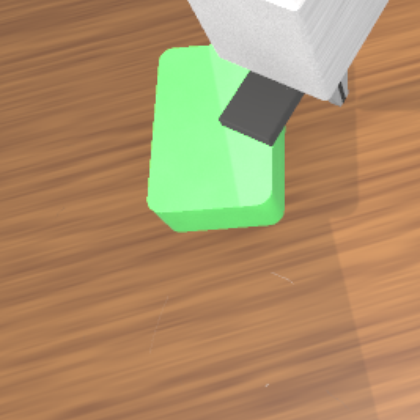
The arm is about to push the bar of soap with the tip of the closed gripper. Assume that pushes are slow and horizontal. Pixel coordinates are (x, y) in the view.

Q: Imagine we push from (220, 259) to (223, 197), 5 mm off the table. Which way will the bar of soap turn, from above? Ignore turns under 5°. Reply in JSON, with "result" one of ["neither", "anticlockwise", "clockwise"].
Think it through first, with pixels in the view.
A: In the view, it goes mostly up.
The center of mass is at (221, 135). Projected to the push's height, it's at (225, 142).
The push's line passes through the center of mass.
Pushing up, through the center of mass, slides it with almost no turn.
Answer: {"result": "neither"}
